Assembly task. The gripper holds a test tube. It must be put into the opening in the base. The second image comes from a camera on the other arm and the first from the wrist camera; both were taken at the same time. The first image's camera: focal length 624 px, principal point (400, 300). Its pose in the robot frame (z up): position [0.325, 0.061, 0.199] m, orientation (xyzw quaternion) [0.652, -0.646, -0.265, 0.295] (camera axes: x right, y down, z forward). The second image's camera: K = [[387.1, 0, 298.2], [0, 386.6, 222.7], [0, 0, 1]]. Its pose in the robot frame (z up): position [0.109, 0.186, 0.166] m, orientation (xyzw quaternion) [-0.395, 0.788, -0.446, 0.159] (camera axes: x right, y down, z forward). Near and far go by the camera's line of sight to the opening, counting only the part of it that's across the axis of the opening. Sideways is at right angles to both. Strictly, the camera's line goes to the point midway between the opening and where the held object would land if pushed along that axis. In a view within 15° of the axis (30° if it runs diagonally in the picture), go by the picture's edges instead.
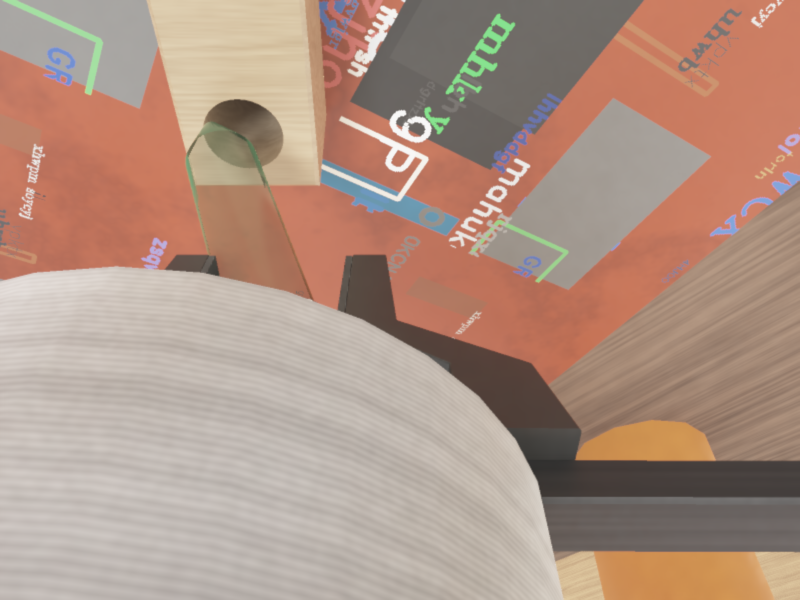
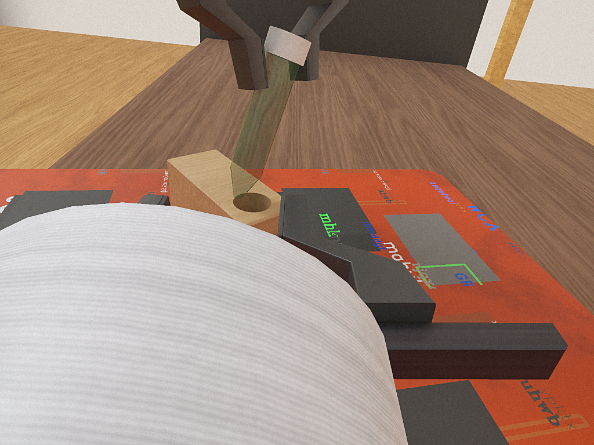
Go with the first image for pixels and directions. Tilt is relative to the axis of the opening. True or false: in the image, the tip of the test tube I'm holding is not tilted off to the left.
False
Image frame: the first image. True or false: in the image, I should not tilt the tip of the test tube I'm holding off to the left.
True
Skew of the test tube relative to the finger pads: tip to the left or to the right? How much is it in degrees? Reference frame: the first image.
21° left
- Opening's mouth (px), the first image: (243, 135)
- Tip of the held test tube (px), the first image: (211, 129)
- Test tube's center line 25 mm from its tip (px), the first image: (231, 192)
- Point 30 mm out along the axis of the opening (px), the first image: (223, 215)
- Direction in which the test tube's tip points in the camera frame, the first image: [-0.36, -0.69, 0.63]
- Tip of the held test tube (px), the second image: (237, 197)
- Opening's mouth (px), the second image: (252, 202)
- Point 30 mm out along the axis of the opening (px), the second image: (254, 144)
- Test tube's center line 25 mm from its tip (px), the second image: (253, 148)
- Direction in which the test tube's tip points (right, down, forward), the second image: [-0.35, 0.87, 0.34]
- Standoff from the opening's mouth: 3 mm
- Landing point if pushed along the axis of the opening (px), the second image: (237, 202)
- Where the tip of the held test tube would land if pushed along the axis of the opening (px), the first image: (213, 122)
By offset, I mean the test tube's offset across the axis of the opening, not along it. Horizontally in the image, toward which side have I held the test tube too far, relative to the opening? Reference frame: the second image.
The left.
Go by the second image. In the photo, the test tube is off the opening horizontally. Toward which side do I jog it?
The right side
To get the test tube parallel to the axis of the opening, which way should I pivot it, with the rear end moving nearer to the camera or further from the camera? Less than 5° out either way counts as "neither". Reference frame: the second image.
Nearer
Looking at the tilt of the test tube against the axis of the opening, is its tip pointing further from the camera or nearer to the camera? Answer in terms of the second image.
Nearer
